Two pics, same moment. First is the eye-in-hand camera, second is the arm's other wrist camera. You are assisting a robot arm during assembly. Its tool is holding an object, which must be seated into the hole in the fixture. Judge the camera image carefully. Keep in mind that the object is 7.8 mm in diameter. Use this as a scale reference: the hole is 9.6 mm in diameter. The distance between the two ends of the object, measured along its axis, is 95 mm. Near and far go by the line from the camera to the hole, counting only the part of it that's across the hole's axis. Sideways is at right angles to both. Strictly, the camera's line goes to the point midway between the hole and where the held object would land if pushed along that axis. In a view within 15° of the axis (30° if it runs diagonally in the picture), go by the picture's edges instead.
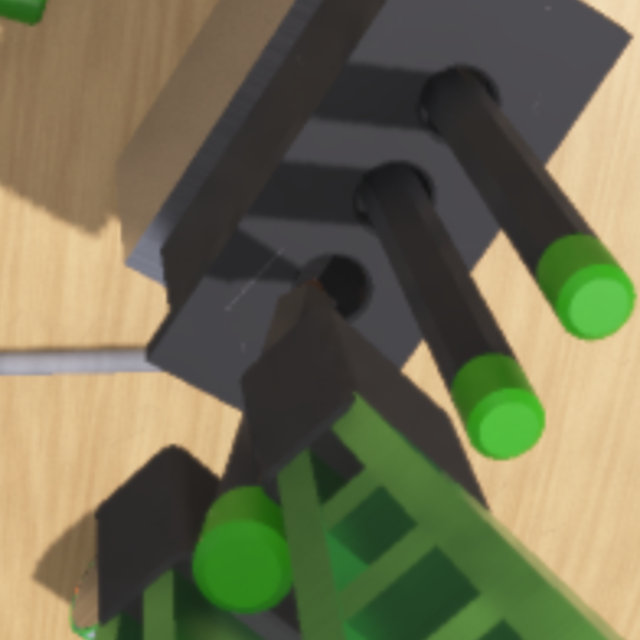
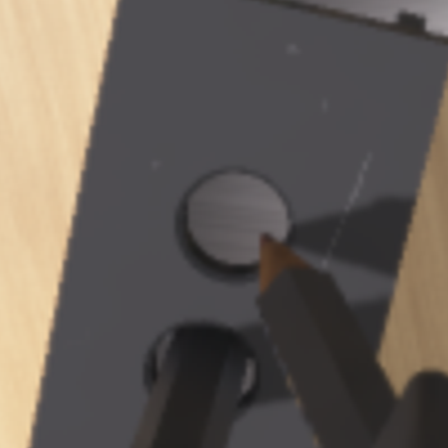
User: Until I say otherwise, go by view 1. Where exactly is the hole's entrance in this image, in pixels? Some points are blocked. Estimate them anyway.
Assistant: [331, 291]
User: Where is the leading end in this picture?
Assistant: [314, 280]
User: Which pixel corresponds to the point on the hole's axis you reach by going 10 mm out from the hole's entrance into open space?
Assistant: [343, 324]
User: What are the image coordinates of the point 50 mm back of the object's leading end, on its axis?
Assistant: [286, 397]
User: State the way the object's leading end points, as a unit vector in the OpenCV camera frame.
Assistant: [0.20, -0.14, 0.97]
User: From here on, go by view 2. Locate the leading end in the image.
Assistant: [265, 236]
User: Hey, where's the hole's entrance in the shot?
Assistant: [234, 226]
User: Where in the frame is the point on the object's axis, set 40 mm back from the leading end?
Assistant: [355, 420]
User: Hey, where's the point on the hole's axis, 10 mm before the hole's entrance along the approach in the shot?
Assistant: [224, 255]
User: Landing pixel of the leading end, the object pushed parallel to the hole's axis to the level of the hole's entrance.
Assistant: [265, 235]
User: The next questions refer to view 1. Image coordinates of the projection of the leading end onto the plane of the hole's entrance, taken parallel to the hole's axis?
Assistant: [314, 280]
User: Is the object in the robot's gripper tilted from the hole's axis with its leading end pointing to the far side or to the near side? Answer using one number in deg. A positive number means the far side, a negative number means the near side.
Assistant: 13
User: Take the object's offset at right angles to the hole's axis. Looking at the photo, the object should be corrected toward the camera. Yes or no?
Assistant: No
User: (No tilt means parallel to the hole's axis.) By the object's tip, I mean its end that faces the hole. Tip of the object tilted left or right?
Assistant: Right
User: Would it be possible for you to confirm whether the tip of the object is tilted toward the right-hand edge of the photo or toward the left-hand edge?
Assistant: It is tilted toward the right-hand edge.
